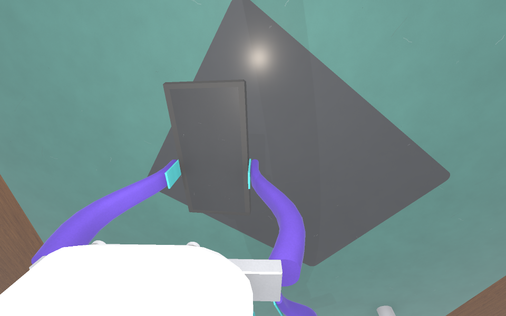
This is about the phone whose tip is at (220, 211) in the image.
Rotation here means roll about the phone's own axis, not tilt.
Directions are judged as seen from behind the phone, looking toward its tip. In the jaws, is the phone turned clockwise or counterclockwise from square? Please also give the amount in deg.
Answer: 5° clockwise

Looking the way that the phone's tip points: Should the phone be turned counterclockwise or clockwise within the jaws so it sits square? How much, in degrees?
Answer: 5° counterclockwise
